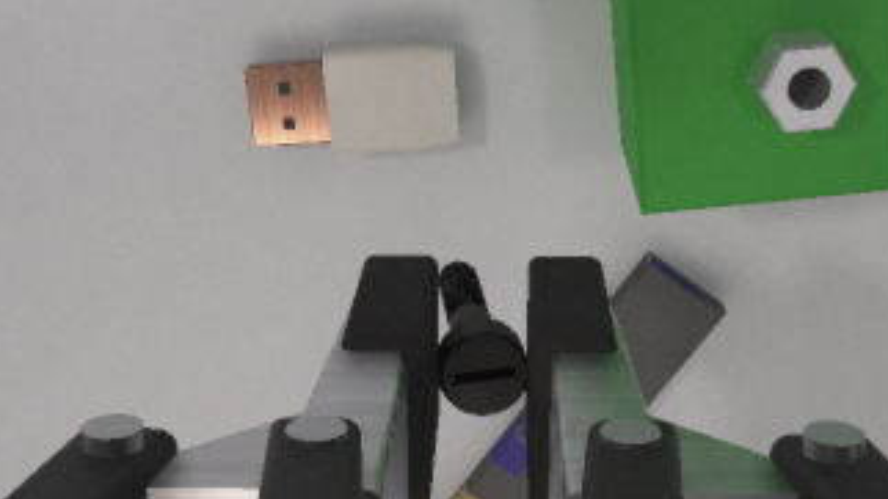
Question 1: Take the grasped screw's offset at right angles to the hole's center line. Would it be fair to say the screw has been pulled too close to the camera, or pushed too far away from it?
pushed
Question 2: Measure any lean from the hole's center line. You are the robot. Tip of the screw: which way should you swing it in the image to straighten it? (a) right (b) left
a
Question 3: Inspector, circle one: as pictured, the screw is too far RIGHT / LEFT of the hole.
Left
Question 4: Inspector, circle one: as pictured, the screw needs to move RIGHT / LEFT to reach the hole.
Right
